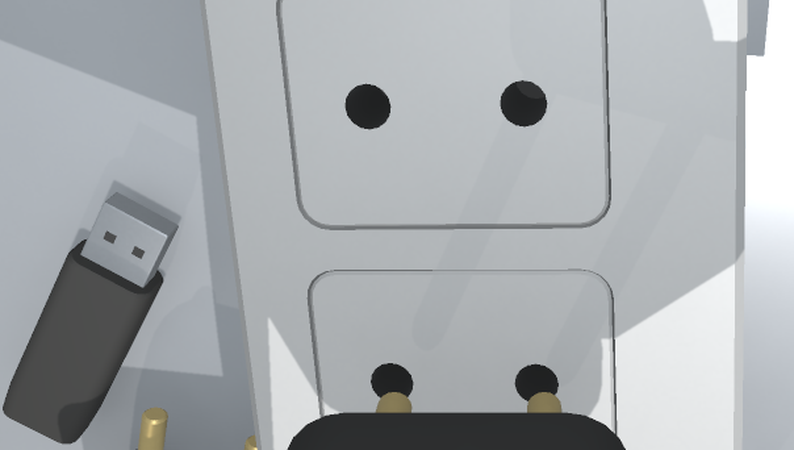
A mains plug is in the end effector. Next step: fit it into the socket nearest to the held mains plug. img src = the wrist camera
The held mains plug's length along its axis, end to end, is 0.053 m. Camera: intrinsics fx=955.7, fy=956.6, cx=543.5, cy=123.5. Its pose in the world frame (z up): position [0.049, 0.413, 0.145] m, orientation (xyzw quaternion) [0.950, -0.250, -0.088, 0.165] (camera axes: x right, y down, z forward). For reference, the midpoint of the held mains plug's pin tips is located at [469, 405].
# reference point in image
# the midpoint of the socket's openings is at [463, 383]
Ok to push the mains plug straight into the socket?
Not yet. Swing the mains plug's rear end 5° to the left, pivoting on its leading end. Turn it 2° anticlockwise, as seen from its rear end. Shift the mains plug 1.6 mm to the left and 1.3 mm toward the viewer. Then guide it straight in.
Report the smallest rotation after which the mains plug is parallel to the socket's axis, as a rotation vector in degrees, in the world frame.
[-3, -4, 1]
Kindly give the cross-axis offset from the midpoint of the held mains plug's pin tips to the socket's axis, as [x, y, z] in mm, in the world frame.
[-0.1, 2.1, -0.2]
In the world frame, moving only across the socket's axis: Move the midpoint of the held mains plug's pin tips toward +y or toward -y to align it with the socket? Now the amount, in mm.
+y, 2.1 mm
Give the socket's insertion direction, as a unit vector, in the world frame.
[-0.05, -0.10, -0.99]
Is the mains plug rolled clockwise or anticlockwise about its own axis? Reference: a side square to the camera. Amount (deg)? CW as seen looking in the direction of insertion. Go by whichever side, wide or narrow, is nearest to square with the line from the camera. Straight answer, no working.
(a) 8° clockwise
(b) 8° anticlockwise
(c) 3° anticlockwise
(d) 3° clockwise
b
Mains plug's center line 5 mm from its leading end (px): [466, 427]
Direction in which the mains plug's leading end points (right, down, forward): [0.00, -0.25, 0.97]
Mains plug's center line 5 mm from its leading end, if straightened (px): [463, 427]
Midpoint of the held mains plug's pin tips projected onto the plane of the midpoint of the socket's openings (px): [472, 396]
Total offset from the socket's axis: 2.1 mm
